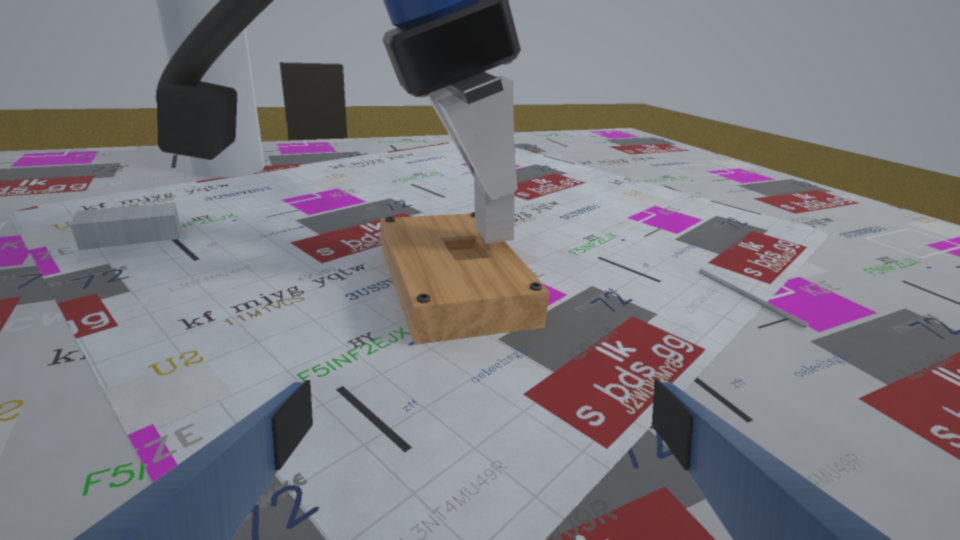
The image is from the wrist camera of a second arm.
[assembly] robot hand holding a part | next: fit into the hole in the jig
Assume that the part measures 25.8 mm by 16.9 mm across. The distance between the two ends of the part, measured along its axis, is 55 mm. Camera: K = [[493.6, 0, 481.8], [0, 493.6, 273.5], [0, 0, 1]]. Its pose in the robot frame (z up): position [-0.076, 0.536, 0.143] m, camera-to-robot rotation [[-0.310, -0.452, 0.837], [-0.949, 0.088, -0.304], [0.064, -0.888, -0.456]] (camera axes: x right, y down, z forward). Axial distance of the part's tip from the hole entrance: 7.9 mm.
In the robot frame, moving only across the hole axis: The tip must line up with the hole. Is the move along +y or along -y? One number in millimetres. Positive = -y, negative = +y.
-17.3
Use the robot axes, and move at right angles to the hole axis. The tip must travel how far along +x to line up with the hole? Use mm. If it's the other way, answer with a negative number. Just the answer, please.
-0.5
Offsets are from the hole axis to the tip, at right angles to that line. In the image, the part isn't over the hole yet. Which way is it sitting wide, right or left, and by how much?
Right, 16.2 mm
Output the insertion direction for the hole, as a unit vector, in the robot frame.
[0.00, 0.00, -1.00]
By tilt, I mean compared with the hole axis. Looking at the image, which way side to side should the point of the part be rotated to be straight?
Left
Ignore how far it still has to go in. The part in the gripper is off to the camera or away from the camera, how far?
Away from the camera, 6.2 mm.
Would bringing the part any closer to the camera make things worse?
No
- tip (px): (493, 233)
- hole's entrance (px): (466, 247)
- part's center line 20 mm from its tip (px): (493, 201)
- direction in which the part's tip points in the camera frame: [0.02, 0.88, 0.48]
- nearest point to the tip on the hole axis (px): (466, 235)
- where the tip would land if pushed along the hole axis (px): (493, 245)
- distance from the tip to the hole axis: 17.3 mm
